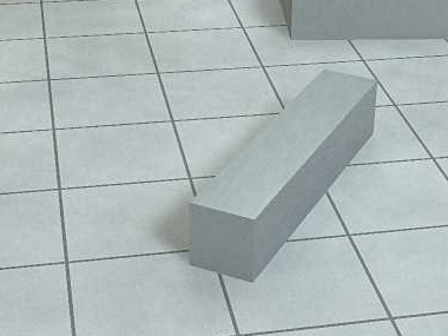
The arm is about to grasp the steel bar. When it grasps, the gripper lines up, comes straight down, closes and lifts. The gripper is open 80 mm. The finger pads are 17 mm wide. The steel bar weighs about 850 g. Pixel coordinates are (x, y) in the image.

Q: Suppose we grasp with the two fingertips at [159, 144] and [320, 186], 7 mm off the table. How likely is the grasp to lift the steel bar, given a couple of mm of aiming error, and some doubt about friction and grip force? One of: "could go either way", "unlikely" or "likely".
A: could go either way
